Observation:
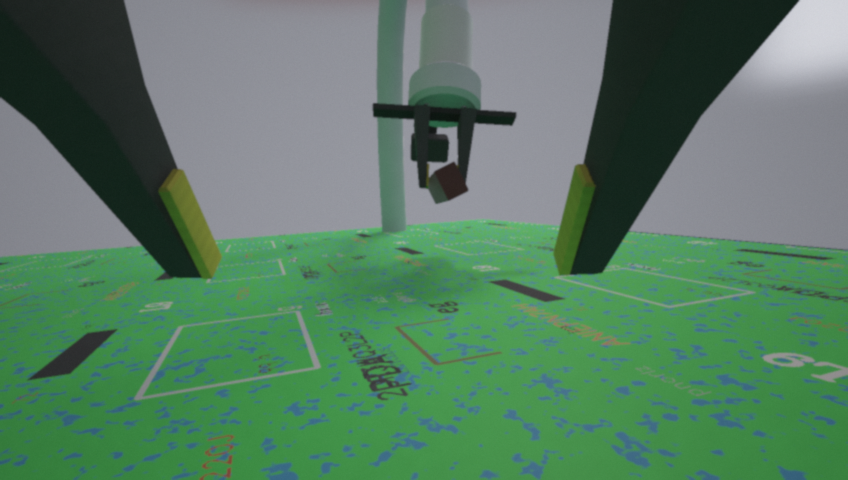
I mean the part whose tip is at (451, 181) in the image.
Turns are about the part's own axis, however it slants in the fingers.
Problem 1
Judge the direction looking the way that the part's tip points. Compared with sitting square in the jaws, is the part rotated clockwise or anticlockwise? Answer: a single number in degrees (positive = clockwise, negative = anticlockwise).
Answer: 30
